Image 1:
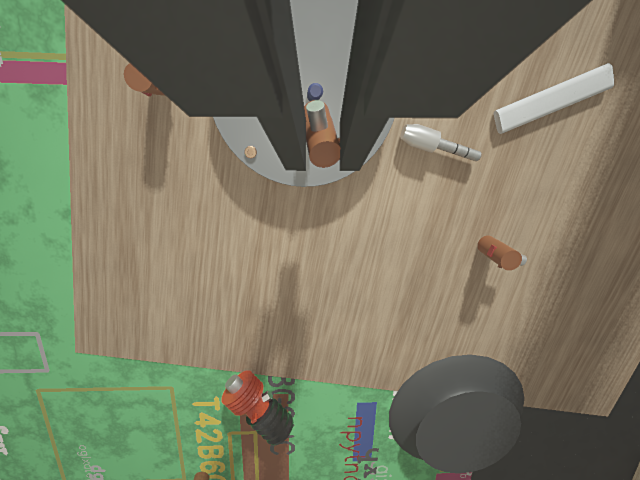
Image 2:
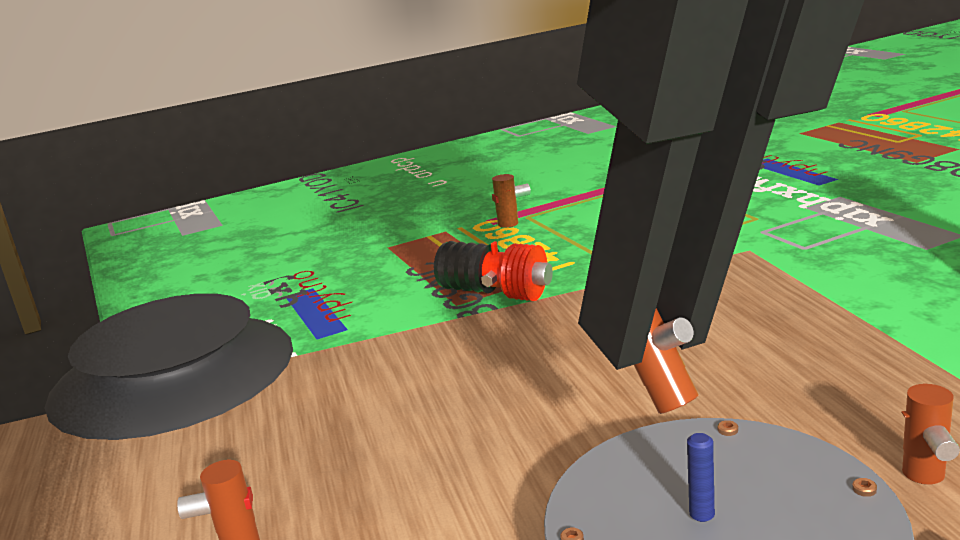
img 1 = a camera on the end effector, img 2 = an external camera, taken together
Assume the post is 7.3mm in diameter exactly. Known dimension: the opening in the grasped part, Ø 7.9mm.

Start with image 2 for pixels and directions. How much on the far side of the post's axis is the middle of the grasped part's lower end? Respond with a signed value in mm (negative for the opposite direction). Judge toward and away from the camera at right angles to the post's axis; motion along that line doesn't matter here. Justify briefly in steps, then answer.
Leading end at (678, 404), post at (699, 437)
Gap along the axis ≈ 6.0 mm
Pushed straight on, it lands at (679, 422)
Its miss has a component of 15.6 px away from the camera
Scale that way ≈ 1.97 px/mm
Offset = 15.6 / 1.97 = 7.9 mm
So: 7.9
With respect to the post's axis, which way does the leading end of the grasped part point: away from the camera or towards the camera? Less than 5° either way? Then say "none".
towards
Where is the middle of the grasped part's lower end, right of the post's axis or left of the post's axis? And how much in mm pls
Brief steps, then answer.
Leading end at (678, 404), post at (699, 437)
Gap along the axis ≈ 6.0 mm
Pushed straight on, it lands at (679, 422)
Its miss has a component of 19.8 px left
Scale that way ≈ 3.58 px/mm
Offset = 19.8 / 3.58 = 5.5 mm
So: left, 5.5 mm
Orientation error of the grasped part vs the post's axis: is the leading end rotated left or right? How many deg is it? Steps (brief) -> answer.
Leading end at (678, 404)
20 mm back along its center line: (647, 341)
If it were straight, that would be at (676, 343)
The difference has a component of 29.6 px left
At about 3.57 px/mm, that's 29.6 / 3.57 = 8.3 mm
Its top leans asin(8.3 / 20) = 25° that way, so its leading end points right
So: right, 25°
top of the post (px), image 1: (315, 91)
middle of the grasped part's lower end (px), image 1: (315, 112)
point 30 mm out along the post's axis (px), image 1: (319, 84)
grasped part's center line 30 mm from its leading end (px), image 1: (325, 154)
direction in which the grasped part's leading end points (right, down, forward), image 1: [-0.15, -0.78, 0.60]
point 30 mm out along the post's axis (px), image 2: (697, 344)
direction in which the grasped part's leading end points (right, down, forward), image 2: [0.43, 0.90, -0.10]
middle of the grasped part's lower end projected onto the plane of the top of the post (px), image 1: (314, 113)
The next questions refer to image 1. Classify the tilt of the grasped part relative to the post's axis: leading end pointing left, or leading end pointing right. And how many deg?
left, 6°
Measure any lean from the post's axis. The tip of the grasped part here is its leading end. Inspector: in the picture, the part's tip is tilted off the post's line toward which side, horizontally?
Left
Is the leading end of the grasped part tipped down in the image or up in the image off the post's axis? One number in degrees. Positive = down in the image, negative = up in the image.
-33
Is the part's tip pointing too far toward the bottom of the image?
No
